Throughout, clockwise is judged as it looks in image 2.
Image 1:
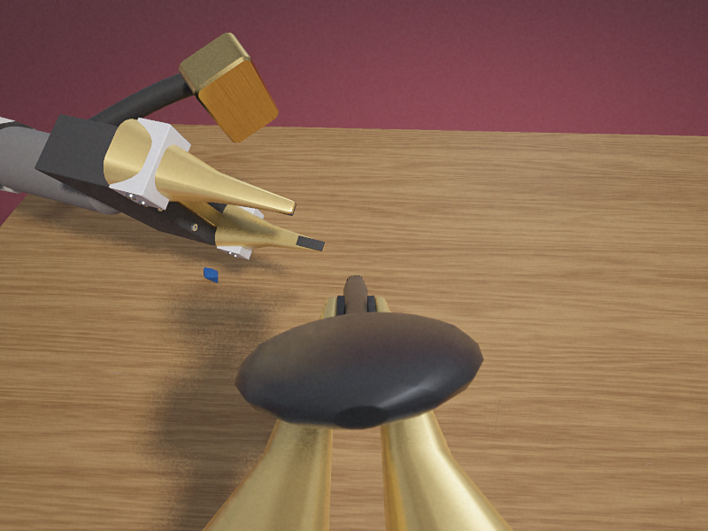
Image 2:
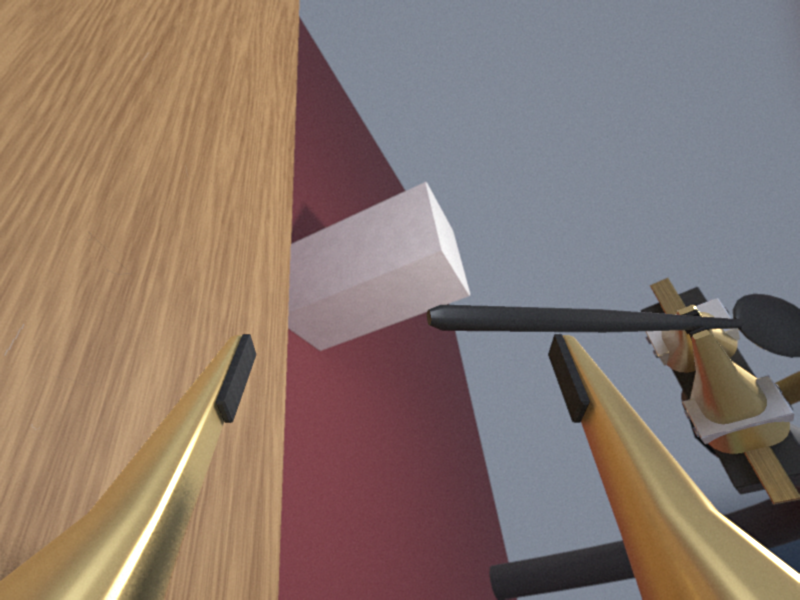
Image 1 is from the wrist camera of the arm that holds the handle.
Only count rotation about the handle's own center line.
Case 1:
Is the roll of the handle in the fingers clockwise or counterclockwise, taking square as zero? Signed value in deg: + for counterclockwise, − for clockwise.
-5.7
